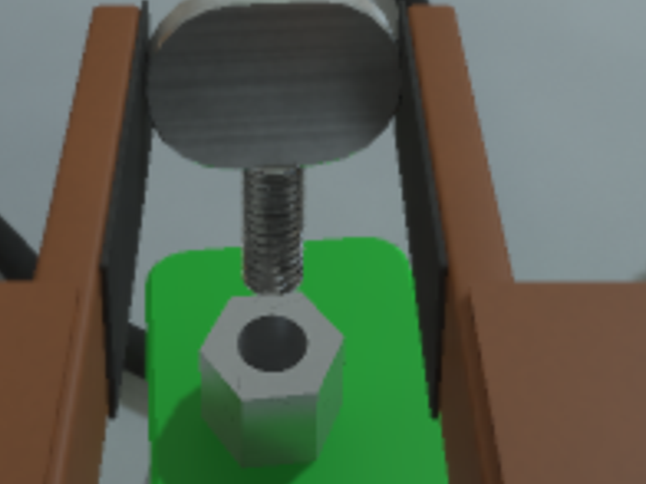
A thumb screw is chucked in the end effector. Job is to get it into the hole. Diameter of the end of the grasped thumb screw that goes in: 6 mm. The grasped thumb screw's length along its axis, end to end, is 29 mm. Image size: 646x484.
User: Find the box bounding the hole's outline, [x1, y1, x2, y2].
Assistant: [237, 315, 307, 372]
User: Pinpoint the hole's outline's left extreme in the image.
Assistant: (237, 343)
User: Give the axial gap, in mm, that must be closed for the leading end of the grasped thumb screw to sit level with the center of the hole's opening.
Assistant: 12.2 mm
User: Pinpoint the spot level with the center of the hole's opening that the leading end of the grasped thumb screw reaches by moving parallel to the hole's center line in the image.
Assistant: (272, 373)
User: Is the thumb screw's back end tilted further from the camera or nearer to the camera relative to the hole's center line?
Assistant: further
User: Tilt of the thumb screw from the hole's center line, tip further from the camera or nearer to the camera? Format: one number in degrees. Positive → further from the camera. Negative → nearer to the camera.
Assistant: -10
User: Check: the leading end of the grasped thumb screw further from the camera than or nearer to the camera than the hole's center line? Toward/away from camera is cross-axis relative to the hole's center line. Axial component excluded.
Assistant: nearer
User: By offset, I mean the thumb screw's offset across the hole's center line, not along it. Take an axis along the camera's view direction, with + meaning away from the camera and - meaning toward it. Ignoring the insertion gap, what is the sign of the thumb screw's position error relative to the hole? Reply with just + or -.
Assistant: -
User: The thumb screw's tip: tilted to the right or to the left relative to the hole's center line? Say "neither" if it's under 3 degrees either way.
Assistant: neither
